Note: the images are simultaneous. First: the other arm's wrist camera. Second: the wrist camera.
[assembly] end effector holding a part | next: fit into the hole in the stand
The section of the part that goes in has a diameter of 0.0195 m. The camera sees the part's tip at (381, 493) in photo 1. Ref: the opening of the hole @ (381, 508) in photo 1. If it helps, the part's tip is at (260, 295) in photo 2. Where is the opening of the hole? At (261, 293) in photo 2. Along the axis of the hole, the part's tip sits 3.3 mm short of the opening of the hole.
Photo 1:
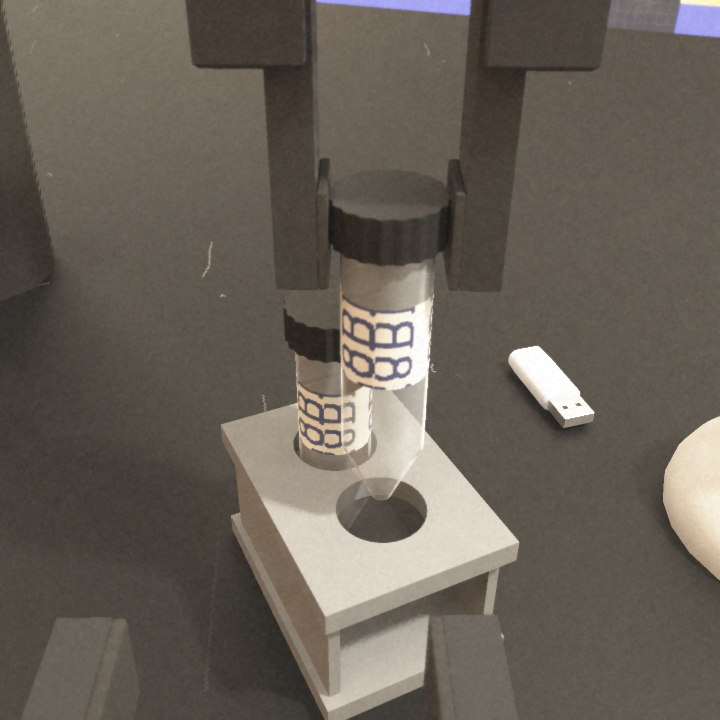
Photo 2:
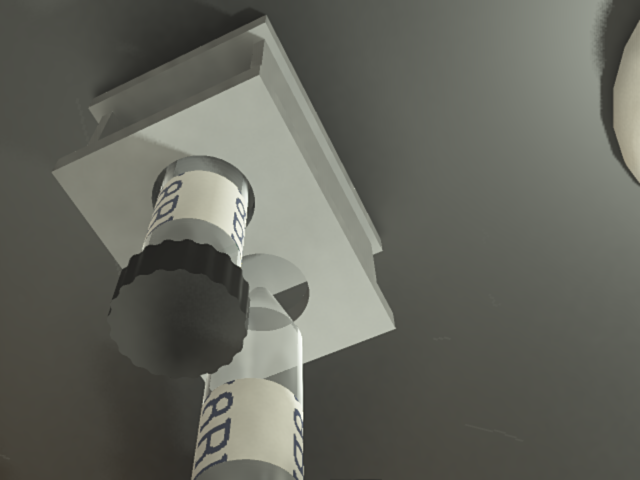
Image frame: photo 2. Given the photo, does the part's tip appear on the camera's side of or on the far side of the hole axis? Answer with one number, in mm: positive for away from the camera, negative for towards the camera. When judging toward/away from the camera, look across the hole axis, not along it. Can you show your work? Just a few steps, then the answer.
Photo 2: tip at (260, 295), hole at (261, 293)
Photo 1: tip at (381, 493), hole at (381, 508)
Let g be the gap along the axis, d the offset away from photo 2's camera, and s the offset to the right in photo 2
s ≈ -0.3 mm
In photo 2 it looks 0.4 mm out along the axis: 0.59 g + 0.81 d = 0.4
In photo 1 it looks 3.7 mm out along the axis: 0.71 g - 0.7 d - 0.03 s = 3.7
Solving: g = 3.3 mm, d = -1.9 mm
Answer: -1.9
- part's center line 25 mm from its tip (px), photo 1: (383, 415)
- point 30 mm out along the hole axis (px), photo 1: (384, 414)
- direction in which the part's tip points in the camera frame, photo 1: [-0.01, 0.82, 0.57]
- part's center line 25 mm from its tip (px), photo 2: (255, 365)
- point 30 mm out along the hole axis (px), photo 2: (256, 378)
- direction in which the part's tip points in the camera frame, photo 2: [-0.02, -0.53, 0.85]
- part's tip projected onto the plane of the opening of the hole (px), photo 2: (261, 287)
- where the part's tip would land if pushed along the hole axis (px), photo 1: (380, 503)
